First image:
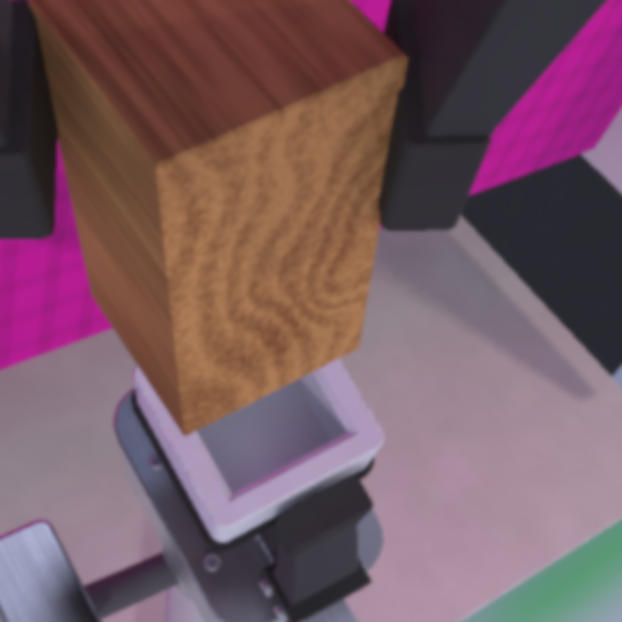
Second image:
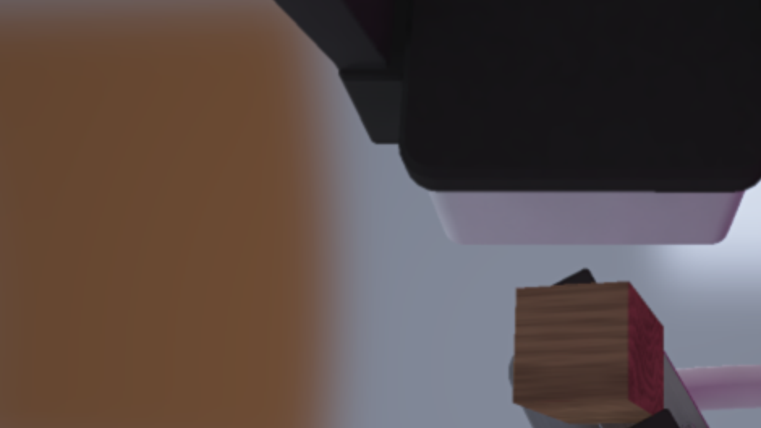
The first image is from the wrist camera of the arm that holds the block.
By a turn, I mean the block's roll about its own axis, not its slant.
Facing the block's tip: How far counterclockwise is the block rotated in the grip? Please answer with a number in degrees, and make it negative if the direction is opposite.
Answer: -29

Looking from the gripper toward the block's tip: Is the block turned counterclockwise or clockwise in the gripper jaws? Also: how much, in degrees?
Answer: 29° counterclockwise

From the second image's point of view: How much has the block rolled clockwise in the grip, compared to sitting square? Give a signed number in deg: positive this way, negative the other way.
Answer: 29

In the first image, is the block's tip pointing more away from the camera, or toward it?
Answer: Away
